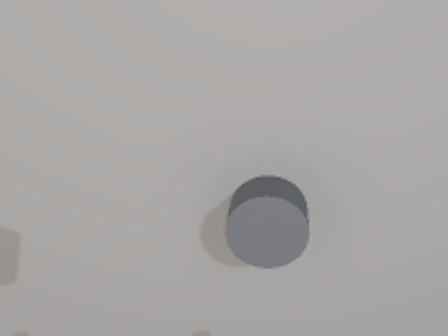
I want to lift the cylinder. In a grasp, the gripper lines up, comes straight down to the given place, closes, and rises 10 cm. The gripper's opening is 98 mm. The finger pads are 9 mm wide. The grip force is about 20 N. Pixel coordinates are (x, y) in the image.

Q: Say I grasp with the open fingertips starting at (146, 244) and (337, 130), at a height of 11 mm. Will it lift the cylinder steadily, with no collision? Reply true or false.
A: false
